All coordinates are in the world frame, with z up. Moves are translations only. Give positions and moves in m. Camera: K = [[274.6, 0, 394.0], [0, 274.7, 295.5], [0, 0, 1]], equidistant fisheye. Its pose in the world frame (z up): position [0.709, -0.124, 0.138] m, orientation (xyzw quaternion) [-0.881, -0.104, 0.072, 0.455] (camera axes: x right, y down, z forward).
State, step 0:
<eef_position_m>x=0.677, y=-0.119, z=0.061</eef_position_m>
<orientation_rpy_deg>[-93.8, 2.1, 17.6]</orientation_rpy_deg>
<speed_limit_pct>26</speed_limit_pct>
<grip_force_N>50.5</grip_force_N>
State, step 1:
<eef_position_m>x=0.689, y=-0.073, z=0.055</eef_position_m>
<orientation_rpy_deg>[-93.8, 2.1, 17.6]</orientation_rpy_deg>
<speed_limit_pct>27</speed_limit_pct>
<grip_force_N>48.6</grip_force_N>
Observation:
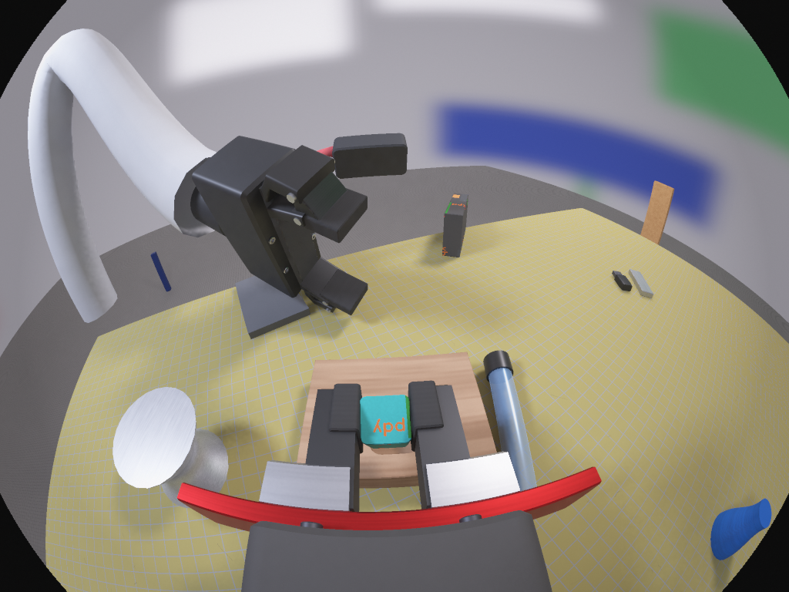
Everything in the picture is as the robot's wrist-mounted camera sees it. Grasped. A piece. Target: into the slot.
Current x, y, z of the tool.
x=0.689, y=-0.073, z=0.055

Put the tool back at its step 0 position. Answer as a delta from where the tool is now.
x=-0.012, y=-0.046, z=0.006

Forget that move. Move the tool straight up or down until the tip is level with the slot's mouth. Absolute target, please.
x=0.689, y=-0.073, z=0.036

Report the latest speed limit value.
27%
